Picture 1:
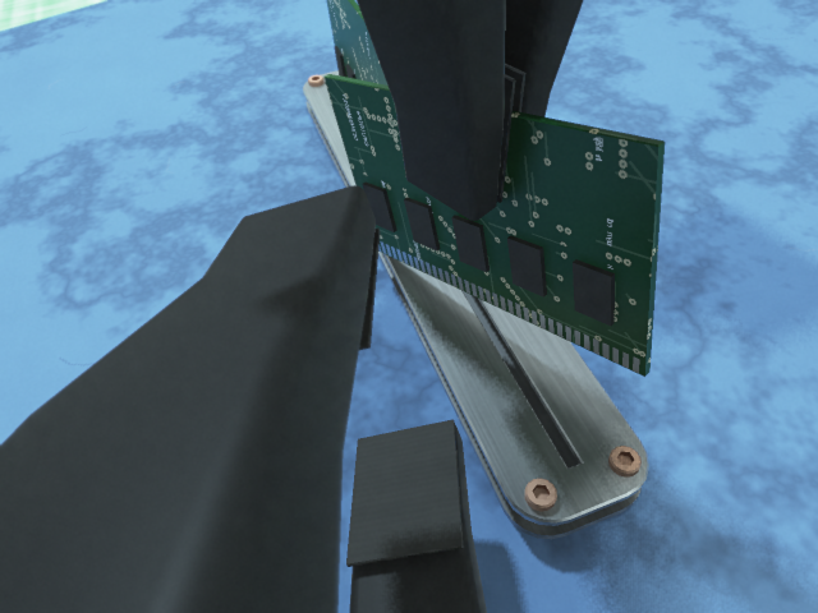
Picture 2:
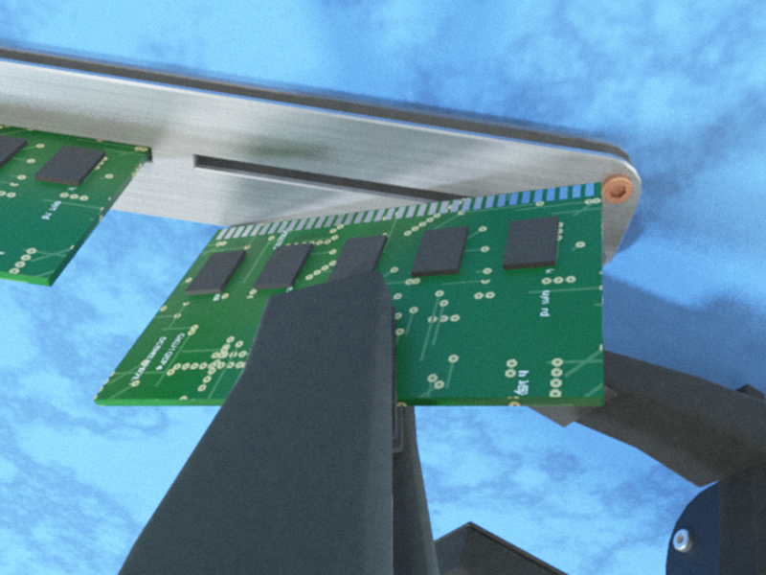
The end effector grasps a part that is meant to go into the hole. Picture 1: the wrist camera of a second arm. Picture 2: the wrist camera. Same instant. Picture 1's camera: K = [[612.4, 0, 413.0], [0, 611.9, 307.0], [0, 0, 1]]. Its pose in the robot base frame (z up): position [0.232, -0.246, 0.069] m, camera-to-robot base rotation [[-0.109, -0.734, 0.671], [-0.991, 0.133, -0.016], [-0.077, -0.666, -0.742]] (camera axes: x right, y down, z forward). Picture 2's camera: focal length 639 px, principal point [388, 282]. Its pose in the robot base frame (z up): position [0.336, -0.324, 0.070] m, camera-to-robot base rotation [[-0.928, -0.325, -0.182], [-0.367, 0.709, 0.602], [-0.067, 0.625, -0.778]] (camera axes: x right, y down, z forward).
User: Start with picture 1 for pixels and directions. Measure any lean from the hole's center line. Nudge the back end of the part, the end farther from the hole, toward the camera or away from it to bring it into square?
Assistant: Toward the camera
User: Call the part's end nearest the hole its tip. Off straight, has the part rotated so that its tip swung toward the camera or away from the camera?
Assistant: Toward the camera
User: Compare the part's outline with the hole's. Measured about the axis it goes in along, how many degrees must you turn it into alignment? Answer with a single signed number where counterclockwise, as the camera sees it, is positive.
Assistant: -25 degrees
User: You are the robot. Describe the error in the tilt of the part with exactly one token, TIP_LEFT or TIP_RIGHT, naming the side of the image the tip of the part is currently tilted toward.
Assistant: TIP_RIGHT
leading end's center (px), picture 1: [488, 300]
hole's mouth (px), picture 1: [488, 321]
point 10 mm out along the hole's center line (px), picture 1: [488, 290]
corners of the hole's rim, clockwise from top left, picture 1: [423, 224], [433, 221], [580, 460], [566, 465]
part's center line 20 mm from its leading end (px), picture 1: [475, 222]
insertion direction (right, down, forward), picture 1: [0.08, 0.67, 0.74]
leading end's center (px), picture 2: [388, 211]
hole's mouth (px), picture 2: [392, 192]
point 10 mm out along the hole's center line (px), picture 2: [388, 221]
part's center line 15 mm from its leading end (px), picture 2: [366, 263]
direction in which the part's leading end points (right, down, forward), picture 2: [0.24, -0.65, 0.72]
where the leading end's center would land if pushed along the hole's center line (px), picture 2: [390, 192]
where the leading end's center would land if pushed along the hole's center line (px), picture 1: [487, 320]
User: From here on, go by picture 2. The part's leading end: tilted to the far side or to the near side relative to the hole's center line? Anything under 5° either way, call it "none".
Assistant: none
